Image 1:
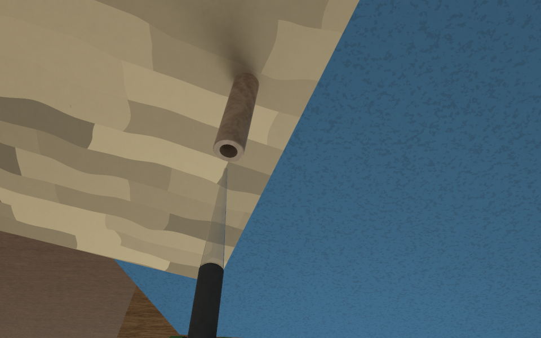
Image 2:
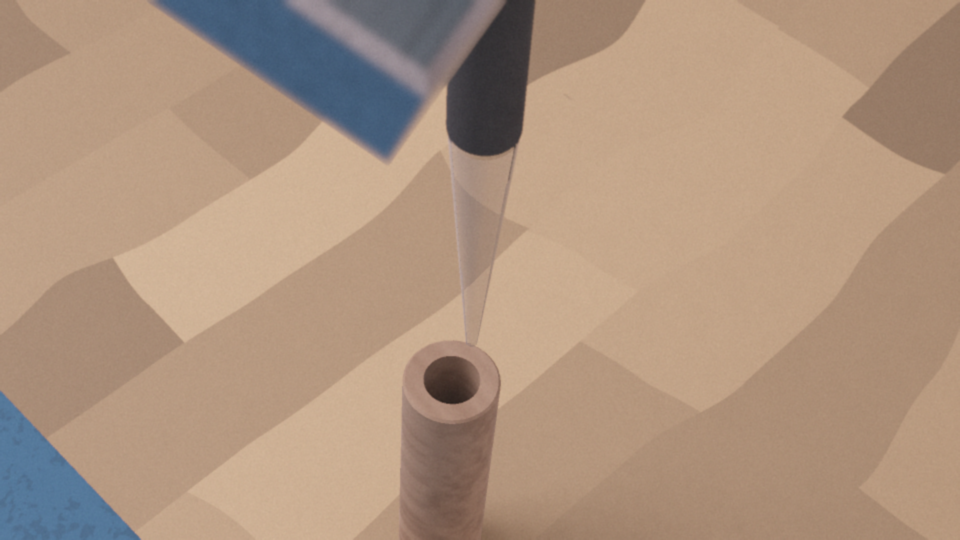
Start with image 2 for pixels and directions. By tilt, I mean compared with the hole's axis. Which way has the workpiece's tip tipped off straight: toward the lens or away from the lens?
Away from the lens, by 5°.
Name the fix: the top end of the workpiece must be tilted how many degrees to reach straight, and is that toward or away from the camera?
5 degrees away from the camera
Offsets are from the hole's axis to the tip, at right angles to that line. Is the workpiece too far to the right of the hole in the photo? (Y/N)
Y
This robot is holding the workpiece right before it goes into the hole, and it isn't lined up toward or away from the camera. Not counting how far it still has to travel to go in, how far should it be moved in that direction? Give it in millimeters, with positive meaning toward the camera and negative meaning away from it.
-3 mm
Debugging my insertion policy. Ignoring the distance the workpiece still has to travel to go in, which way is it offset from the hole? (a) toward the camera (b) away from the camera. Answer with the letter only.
a
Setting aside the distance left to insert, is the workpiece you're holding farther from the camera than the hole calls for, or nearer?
Nearer
